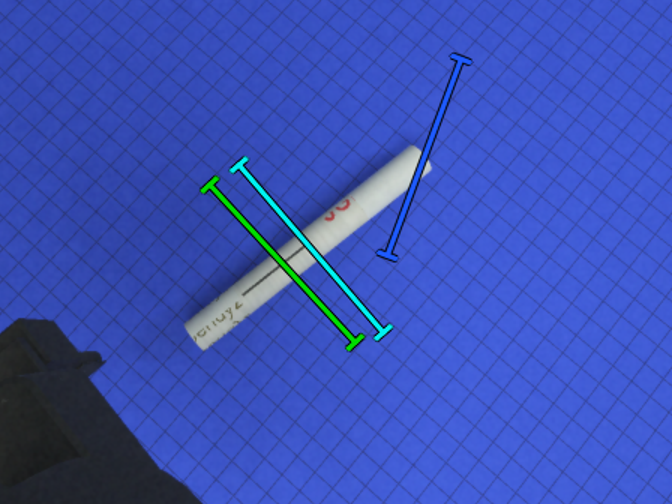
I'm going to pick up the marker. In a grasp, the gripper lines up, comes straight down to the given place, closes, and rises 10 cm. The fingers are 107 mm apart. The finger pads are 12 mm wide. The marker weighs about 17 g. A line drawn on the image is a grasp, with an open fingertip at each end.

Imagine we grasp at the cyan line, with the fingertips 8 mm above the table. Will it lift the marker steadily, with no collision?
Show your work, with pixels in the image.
Open fingertips: [238, 164] and [383, 332]
Way in: clear.
The fingers overlap it by 8 mm from their tips.
Width at the pads: 15 mm
Once gripped, the pads press on it head-on.
Weight: about 17 g
Center of mass: [310, 245], 1 mm horizontally from the middle of where it's gripped
The pads can hold that.
Answer: Yes.
